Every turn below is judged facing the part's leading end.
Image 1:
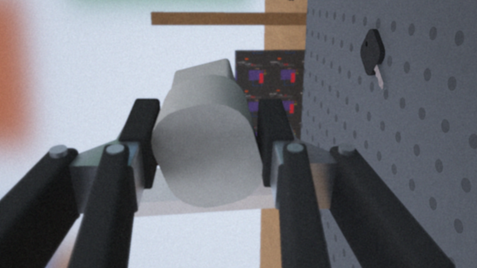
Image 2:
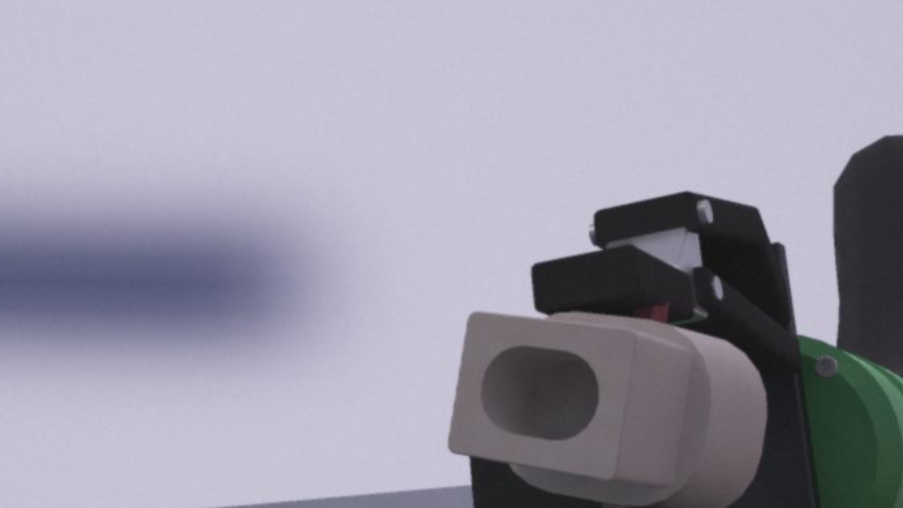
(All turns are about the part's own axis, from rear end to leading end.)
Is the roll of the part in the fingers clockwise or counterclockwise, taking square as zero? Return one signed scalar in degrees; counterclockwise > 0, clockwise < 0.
-16.0
